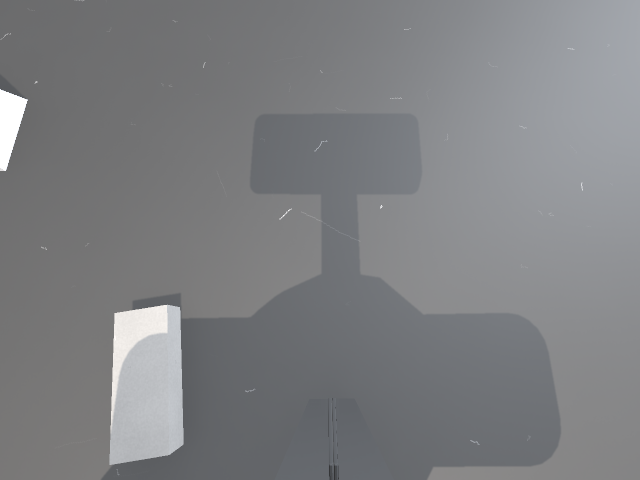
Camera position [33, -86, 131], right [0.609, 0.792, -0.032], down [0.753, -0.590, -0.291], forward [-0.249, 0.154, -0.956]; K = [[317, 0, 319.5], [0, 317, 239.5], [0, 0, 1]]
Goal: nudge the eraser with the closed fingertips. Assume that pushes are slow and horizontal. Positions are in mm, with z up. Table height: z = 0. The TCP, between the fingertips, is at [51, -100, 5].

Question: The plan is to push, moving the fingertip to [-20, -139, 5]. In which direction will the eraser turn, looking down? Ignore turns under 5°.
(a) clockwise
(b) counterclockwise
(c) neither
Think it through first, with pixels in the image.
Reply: The push goes from [332, 404] to [142, 312].
In the image, it goes mostly left.
The center of mass is at [148, 377].
The push's line passes above the center of mass.
Pushing left, above the center of mass, turns it counterclockwise.
Answer: b
